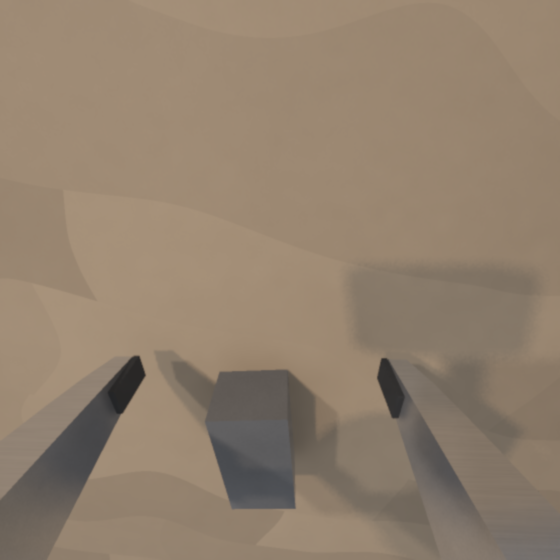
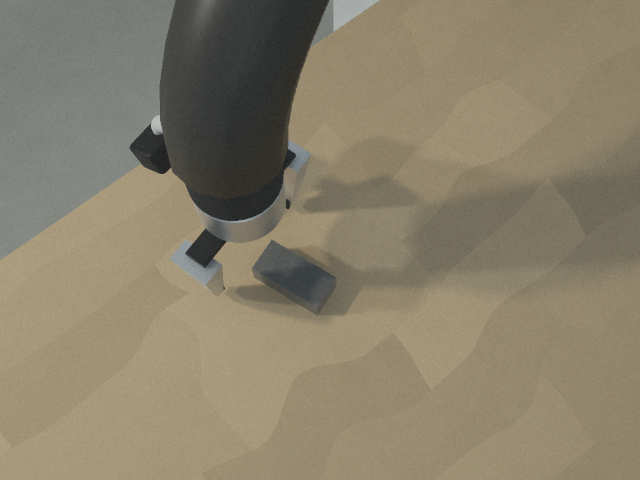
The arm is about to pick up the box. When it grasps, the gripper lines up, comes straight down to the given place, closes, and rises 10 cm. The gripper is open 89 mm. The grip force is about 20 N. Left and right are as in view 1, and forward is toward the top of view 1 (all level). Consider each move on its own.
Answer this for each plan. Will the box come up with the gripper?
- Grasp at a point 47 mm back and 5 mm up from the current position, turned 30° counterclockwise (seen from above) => Yes
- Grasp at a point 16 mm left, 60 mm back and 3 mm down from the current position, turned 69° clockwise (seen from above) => No
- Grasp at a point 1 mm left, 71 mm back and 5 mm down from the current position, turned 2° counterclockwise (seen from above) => Yes
